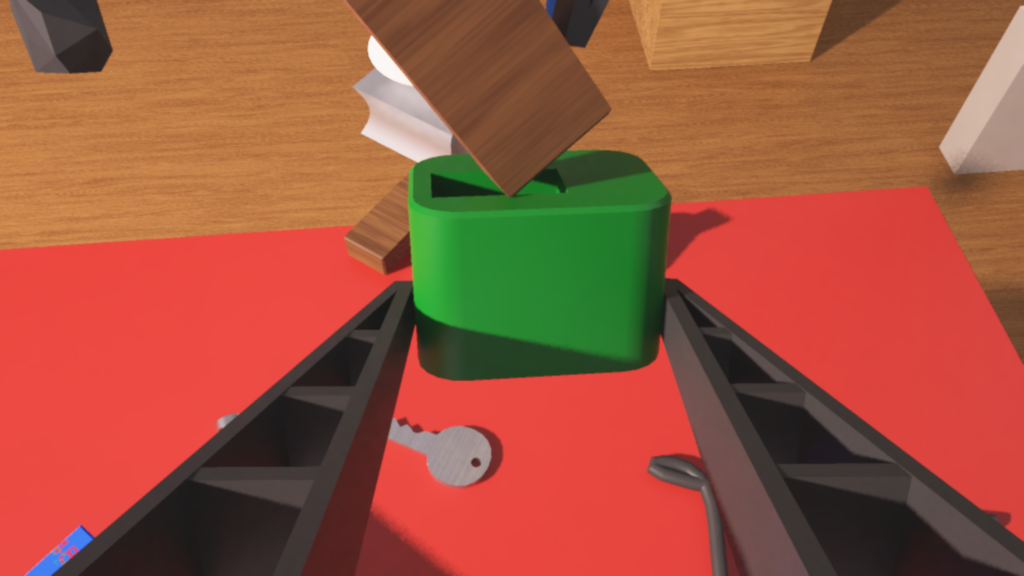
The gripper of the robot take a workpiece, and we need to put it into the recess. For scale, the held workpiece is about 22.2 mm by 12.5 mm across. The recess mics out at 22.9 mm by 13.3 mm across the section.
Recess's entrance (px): [497, 182]
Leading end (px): [548, 145]
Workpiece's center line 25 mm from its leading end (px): [461, 29]
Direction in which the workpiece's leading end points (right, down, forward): [0.56, 0.62, 0.55]
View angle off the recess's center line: 71°
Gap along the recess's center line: 6.4 mm
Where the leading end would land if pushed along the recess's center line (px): [548, 181]
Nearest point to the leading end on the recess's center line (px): [496, 146]
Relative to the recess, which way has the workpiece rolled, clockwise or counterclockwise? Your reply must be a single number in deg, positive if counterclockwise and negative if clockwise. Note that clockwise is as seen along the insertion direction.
13
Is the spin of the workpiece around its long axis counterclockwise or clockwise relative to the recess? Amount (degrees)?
Counterclockwise, 13°
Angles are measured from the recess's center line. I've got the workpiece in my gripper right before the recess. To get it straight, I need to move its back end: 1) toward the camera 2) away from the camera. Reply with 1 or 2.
2
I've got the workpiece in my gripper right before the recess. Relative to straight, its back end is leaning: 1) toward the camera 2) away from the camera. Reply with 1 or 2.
1
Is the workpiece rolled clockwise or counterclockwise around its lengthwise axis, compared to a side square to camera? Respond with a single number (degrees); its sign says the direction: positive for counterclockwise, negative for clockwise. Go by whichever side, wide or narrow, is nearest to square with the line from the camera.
7
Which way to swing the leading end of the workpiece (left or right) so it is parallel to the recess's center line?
Left
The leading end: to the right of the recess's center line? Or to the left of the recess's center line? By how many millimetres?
Right, 8.9 mm
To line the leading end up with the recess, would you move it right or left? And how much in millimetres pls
Left, 8.9 mm
